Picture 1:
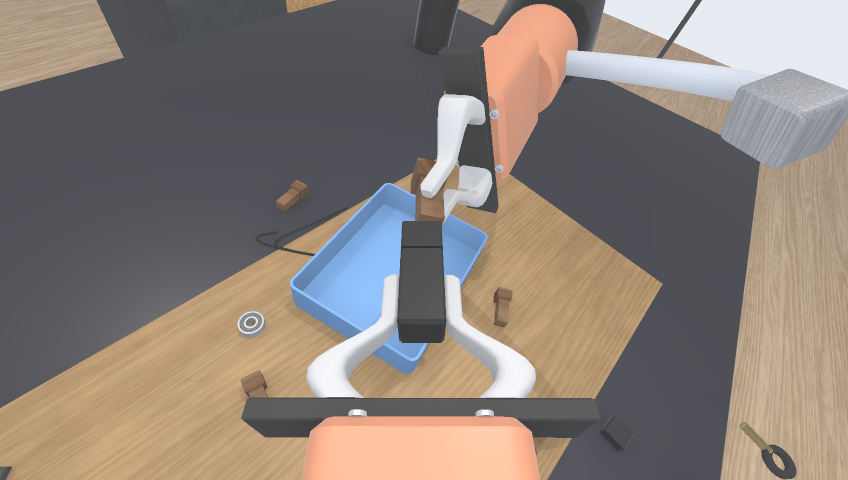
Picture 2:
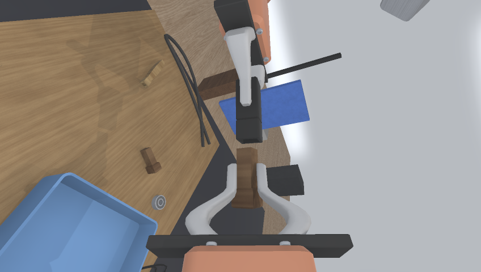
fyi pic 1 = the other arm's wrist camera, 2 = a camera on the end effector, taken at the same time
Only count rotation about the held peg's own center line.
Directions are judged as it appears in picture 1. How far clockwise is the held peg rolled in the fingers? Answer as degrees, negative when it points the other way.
27.1

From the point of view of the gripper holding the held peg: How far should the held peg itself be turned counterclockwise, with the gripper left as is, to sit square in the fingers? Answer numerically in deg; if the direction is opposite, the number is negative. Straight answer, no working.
-27.1

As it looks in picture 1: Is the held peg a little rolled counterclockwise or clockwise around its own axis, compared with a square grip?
clockwise
